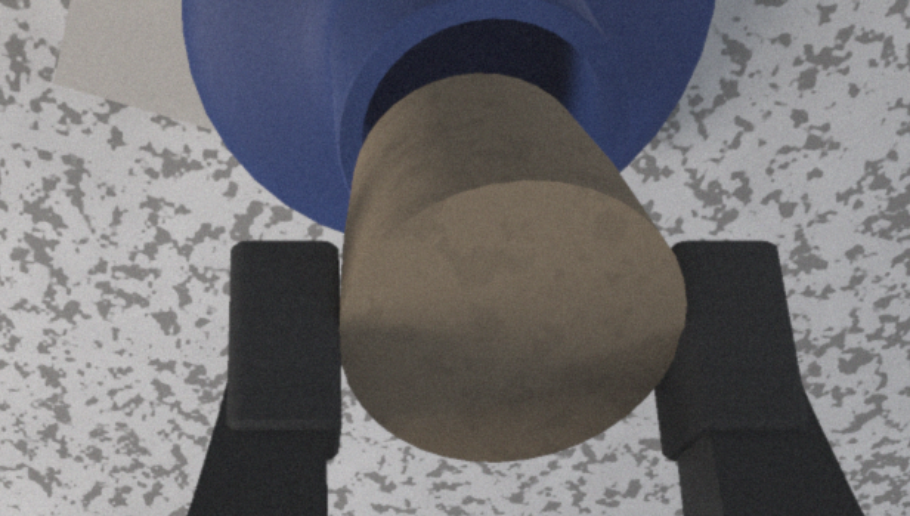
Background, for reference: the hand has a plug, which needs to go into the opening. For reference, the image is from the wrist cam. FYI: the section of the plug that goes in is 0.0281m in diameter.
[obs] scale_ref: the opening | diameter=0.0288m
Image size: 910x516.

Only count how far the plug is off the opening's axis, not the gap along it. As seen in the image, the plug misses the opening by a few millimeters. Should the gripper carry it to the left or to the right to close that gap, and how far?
To the right, 2.8 mm
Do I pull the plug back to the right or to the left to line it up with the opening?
right
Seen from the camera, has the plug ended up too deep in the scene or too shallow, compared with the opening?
Too shallow
